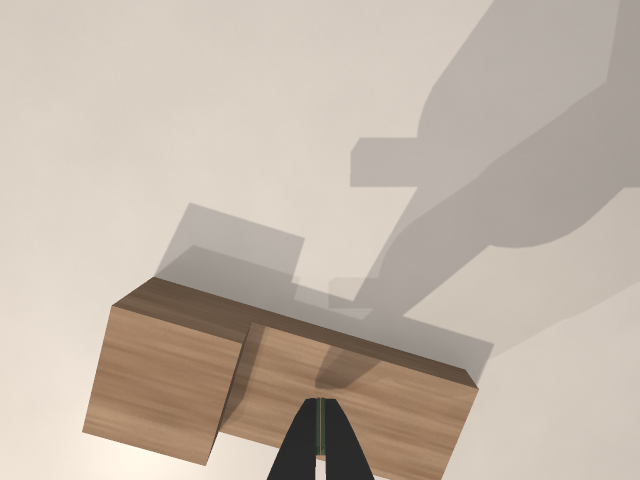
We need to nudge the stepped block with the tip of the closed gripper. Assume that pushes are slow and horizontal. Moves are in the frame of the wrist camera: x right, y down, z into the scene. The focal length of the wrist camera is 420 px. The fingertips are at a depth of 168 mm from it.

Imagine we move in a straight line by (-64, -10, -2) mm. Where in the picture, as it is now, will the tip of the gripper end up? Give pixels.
(159, 378)

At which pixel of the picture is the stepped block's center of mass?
(262, 382)

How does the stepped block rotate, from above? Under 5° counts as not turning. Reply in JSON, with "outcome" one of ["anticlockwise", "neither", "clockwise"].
{"outcome": "neither"}

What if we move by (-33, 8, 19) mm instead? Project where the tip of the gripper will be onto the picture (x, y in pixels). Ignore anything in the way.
(247, 403)
